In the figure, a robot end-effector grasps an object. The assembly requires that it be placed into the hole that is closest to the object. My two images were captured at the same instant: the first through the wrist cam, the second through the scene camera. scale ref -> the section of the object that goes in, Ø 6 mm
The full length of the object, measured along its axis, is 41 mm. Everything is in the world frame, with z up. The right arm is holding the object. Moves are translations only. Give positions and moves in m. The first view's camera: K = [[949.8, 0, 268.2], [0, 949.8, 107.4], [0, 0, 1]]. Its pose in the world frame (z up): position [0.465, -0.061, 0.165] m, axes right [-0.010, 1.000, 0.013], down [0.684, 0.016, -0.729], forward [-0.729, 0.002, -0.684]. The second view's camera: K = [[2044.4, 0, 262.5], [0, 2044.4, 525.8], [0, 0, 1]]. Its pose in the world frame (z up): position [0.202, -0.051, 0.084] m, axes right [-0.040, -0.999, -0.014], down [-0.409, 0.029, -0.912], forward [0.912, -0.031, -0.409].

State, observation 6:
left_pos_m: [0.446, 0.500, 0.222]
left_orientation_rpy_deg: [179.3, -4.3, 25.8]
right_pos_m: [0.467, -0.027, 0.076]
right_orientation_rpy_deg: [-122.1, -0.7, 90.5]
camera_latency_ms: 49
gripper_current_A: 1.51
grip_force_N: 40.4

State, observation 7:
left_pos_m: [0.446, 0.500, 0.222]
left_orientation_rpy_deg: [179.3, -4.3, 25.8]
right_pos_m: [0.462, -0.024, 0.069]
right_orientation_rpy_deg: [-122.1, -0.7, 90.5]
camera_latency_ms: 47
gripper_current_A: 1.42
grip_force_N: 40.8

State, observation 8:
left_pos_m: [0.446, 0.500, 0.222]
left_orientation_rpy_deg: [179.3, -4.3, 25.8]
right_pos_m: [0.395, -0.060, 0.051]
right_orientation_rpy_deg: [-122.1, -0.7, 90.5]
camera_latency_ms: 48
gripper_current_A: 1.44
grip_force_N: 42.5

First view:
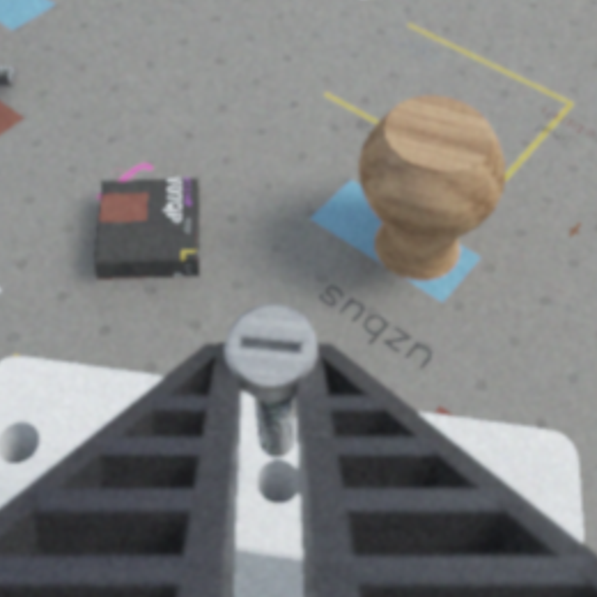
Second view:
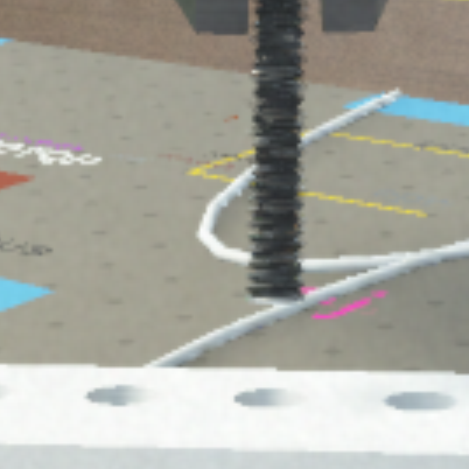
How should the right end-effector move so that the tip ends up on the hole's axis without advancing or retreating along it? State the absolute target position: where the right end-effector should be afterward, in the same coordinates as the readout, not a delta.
[0.398, -0.060, 0.051]
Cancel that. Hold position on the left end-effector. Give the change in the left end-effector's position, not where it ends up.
[0.000, 0.000, 0.000]
